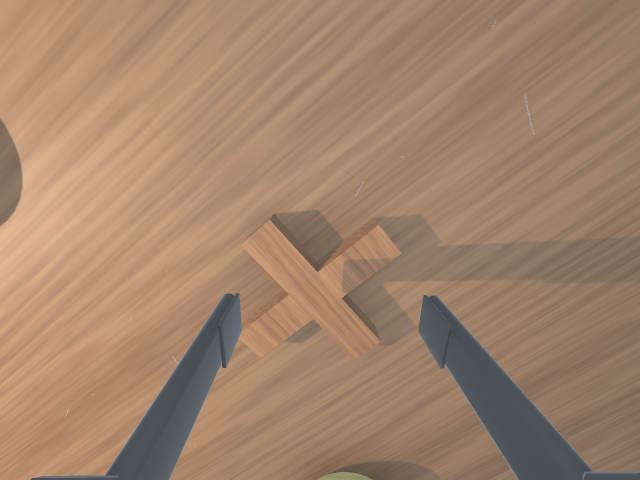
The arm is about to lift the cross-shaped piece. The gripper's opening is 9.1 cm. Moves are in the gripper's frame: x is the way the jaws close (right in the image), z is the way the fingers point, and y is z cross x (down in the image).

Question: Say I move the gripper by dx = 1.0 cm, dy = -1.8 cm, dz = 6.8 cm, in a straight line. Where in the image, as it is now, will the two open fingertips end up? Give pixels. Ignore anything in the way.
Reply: (277, 238) and (401, 240)

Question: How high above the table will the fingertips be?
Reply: -1.4 cm

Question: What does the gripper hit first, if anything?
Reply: The cross-shaped piece
